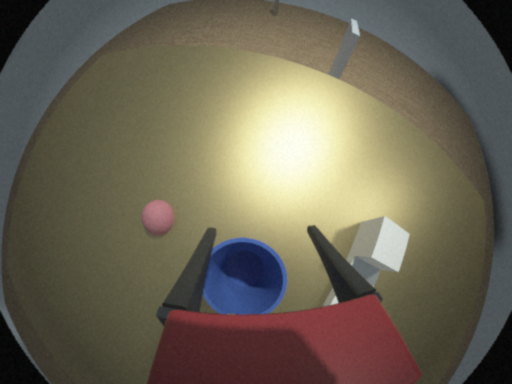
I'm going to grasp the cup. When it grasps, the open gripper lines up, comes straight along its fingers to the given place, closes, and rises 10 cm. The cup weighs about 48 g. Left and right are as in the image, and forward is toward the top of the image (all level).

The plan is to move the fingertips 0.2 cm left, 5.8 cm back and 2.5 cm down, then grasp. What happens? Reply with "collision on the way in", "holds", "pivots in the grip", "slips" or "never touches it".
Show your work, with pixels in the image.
Open fingertips: [219, 293] and [297, 290]
Their height above the table: 5.3 cm
Way in: a finger hits the cup at [216, 310].
Answer: collision on the way in

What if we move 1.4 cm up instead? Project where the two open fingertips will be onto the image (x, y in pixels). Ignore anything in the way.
[212, 230] and [312, 227]

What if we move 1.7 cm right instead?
[237, 231] and [325, 228]

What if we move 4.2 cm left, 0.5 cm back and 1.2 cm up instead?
[161, 233] and [256, 236]

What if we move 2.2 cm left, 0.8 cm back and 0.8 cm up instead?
[185, 239] and [282, 239]

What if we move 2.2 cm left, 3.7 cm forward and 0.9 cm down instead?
[196, 188] and [277, 187]

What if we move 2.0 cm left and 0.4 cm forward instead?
[192, 224] and [282, 224]

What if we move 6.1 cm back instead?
[216, 305] and [306, 301]

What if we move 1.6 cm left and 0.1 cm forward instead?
[197, 229] and [287, 228]
